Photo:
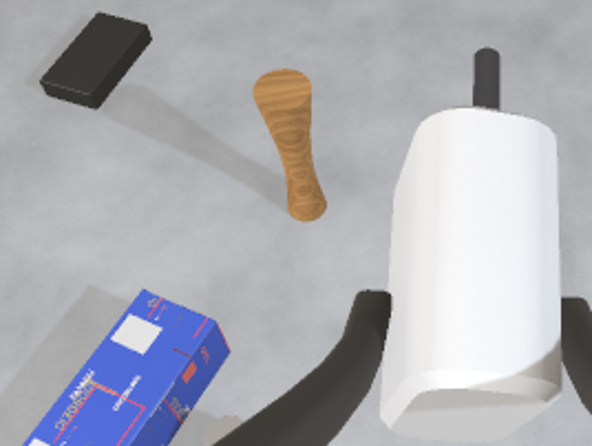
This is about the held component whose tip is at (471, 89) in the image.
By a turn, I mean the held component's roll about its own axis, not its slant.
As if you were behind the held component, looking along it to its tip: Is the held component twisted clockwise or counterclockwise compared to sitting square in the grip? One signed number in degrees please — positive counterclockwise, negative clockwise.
-13
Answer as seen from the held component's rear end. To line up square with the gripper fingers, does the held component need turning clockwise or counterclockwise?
counterclockwise
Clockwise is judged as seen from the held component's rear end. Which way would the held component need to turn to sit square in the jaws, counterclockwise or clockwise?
counterclockwise
